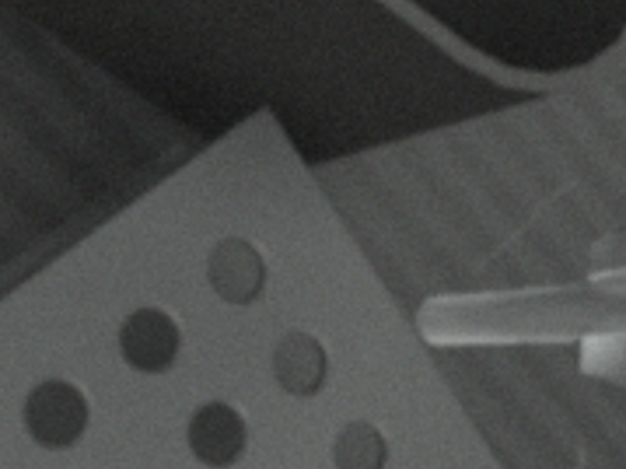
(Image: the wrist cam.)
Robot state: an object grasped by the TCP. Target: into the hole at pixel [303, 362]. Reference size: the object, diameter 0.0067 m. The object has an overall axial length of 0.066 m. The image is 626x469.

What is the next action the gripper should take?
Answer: Swing the object's back end 2° toward the viewer, pivoting on its leading end. Move the object 4.5 mm toward the bottom of the picture and 10.4 mm toward the viewer. Then guide it straight in.
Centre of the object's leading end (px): (421, 321)
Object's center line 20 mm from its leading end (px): (508, 316)
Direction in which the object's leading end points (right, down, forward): [-0.56, 0.00, 0.83]
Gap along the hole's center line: 17.0 mm
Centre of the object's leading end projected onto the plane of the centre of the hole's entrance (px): (362, 327)
